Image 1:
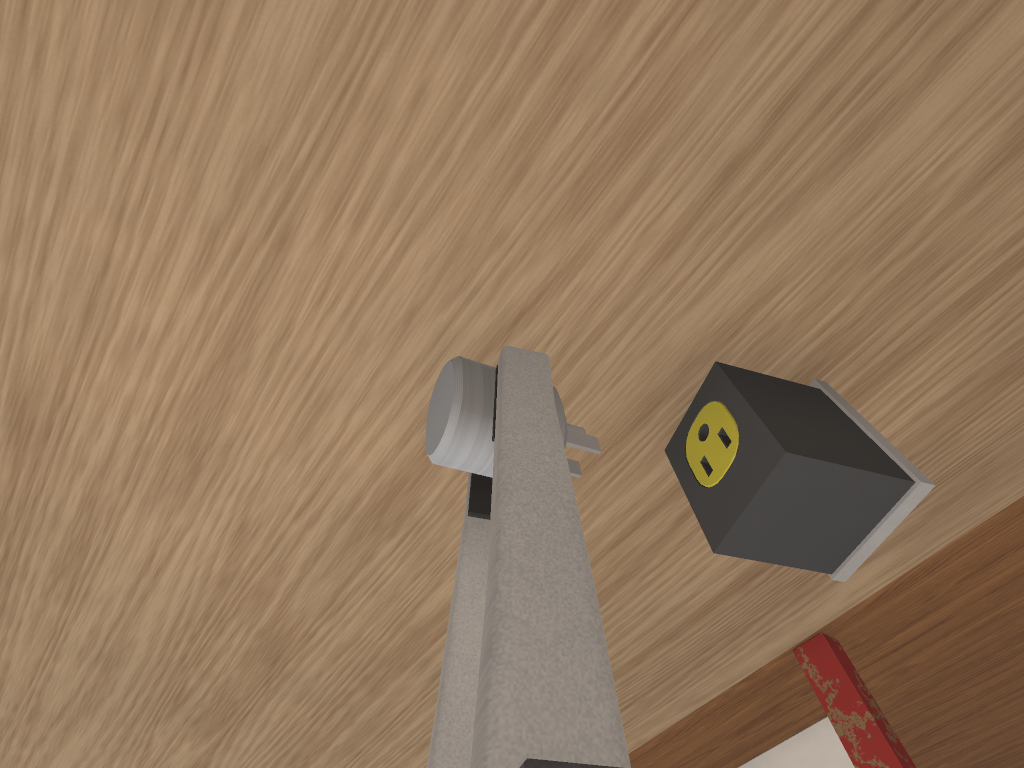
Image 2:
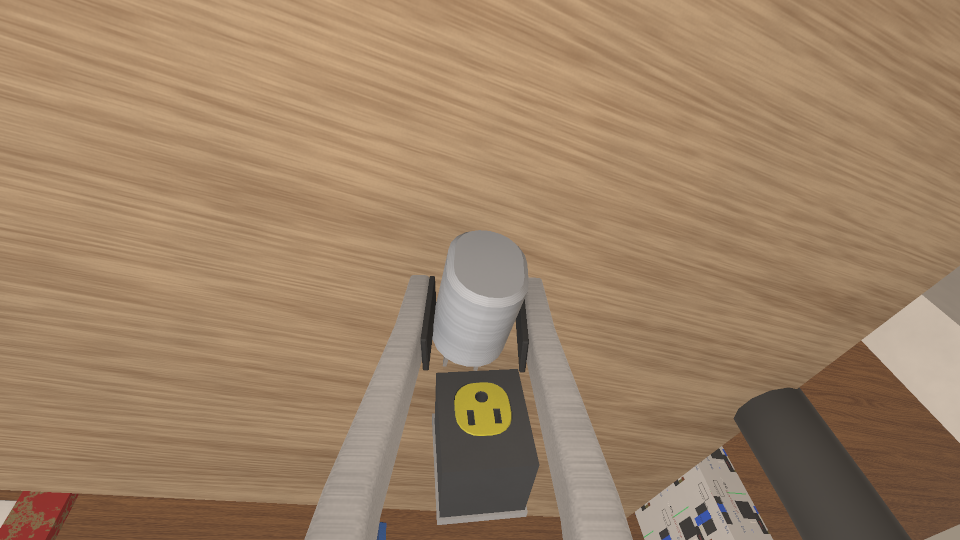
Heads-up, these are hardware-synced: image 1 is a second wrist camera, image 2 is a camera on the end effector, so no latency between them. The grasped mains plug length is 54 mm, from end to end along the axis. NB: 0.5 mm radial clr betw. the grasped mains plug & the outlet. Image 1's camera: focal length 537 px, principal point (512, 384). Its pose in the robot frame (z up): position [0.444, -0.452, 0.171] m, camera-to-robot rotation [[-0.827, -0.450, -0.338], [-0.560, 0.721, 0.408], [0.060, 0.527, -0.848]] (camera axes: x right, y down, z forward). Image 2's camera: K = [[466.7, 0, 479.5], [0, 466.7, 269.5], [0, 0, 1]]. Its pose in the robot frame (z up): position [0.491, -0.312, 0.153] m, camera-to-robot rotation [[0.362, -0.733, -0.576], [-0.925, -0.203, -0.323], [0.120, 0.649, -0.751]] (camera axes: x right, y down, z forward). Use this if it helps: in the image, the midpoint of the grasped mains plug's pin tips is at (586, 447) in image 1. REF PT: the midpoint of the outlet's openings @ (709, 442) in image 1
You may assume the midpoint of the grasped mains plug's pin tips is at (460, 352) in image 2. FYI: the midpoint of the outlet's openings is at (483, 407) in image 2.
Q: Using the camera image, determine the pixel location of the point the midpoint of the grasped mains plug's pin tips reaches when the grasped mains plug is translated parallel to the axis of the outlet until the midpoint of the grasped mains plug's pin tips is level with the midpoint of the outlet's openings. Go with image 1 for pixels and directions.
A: (692, 469)
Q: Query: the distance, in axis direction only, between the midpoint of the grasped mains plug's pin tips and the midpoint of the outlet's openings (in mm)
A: 41
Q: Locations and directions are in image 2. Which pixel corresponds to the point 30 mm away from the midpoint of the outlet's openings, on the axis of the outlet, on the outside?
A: (488, 368)
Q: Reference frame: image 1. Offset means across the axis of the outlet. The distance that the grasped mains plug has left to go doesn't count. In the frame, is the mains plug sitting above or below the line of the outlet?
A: Below
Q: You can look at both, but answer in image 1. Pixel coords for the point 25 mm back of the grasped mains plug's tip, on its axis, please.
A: (521, 429)
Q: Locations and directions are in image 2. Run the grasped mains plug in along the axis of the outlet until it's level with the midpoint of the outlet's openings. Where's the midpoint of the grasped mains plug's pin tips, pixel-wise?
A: (456, 408)
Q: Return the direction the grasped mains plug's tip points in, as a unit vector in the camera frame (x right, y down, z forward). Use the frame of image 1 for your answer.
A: [0.90, 0.27, 0.34]
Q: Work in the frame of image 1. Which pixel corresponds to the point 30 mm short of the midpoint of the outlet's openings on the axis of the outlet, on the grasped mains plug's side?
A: (631, 425)
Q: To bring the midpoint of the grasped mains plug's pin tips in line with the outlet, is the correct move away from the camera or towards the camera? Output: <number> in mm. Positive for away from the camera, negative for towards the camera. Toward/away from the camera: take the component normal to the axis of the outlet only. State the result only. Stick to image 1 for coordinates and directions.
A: -7
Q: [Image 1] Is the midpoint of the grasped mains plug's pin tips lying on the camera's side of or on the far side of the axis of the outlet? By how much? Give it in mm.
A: 7 mm to the far side
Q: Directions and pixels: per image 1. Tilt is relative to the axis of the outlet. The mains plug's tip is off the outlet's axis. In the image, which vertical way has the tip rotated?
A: Down
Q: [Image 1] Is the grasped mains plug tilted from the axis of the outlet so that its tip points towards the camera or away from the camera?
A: away
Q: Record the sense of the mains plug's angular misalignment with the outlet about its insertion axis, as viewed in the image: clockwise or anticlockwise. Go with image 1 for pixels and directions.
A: clockwise
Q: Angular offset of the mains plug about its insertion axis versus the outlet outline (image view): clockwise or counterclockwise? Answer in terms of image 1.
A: clockwise
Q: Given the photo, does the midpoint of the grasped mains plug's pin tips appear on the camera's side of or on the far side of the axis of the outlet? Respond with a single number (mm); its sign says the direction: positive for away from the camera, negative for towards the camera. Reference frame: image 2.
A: -2
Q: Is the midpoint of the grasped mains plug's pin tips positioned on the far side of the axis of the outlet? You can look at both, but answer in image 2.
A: no
